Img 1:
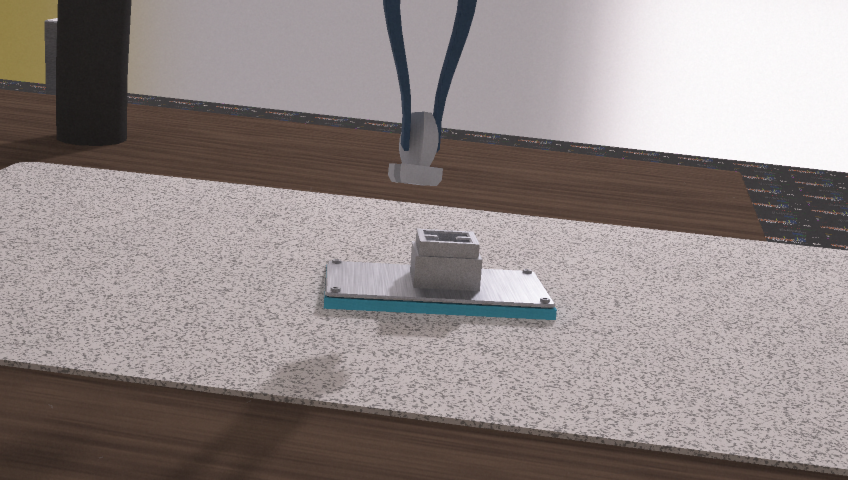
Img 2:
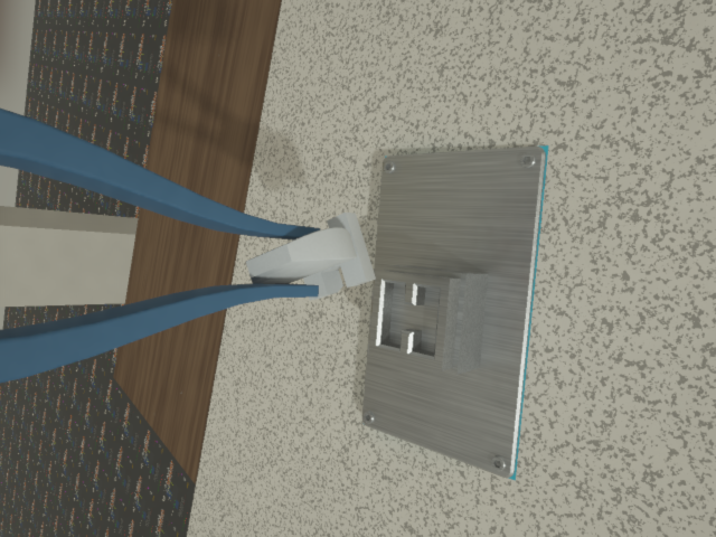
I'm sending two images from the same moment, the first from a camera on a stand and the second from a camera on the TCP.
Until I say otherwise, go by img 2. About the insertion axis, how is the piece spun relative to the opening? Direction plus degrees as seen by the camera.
CCW 23°

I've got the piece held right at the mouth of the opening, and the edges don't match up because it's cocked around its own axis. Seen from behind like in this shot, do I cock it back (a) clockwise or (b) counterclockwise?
a

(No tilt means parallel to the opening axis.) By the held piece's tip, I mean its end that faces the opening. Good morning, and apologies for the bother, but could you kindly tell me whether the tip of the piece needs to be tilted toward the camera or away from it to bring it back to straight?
Toward

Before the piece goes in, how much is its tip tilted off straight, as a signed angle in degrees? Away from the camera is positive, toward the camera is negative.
+10°

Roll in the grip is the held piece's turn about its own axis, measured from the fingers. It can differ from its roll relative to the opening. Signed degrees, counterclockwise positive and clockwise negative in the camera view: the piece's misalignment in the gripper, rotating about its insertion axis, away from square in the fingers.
19°

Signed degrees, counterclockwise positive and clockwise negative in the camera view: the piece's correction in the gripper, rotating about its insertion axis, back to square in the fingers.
-19°

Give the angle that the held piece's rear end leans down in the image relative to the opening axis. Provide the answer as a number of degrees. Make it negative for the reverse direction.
4

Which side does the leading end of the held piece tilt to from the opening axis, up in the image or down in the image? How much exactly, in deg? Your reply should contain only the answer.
4° up

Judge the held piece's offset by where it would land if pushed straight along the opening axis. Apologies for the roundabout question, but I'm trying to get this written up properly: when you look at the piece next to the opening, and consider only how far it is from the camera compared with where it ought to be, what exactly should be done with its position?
Move it closer to the camera
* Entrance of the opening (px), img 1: (447, 236)
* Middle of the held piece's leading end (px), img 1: (413, 183)
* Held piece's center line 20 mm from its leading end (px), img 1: (417, 148)
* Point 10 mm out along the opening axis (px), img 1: (448, 219)
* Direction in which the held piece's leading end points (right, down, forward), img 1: [-0.11, 0.99, 0.03]
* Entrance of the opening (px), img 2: (406, 318)
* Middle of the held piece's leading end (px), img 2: (343, 256)
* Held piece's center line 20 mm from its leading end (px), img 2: (309, 258)
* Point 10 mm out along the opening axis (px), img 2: (391, 319)
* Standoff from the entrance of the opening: 30.3 mm
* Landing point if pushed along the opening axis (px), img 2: (395, 259)
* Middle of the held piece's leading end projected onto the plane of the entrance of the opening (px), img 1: (410, 237)

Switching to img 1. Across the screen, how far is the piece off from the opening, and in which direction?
20.9 mm to the left
